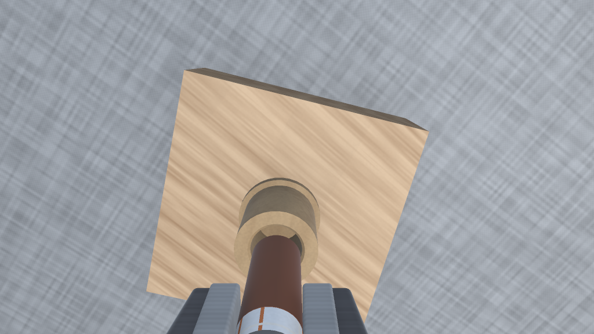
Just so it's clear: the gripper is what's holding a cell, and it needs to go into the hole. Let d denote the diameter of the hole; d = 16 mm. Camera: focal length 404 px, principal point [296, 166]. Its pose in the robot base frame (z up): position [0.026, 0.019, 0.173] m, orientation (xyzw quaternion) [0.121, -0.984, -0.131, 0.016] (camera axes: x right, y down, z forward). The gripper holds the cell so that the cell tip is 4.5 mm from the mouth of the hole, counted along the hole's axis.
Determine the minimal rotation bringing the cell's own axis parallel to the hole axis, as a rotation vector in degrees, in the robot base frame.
[0, 0, 0]
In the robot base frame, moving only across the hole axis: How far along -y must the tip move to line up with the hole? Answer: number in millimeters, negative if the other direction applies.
-0.3
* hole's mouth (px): [276, 250]
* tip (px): [276, 256]
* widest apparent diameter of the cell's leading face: 48 px
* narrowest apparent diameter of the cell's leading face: 44 px
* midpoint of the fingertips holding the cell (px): [271, 308]
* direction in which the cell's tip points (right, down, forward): [-0.01, -0.26, 0.97]
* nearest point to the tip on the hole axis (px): [275, 257]
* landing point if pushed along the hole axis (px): [277, 249]
